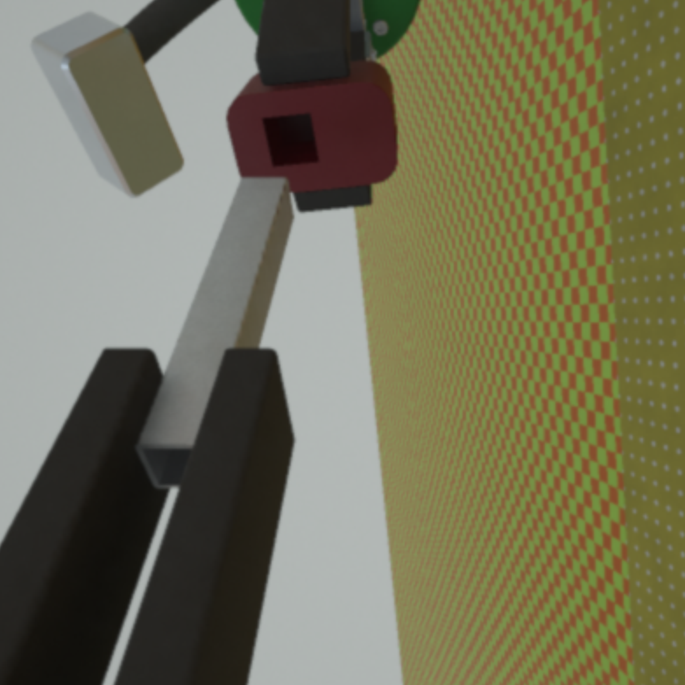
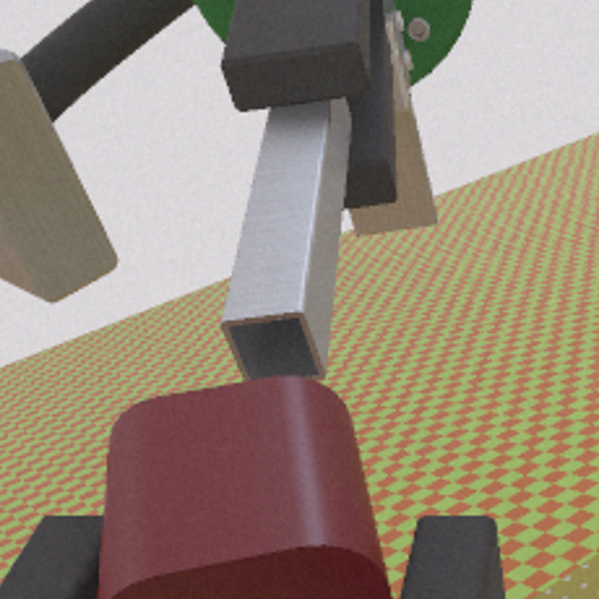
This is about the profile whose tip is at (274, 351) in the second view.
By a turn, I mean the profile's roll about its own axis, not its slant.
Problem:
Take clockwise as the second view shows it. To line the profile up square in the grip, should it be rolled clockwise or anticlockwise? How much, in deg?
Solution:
0°
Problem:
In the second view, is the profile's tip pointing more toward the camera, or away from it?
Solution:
toward
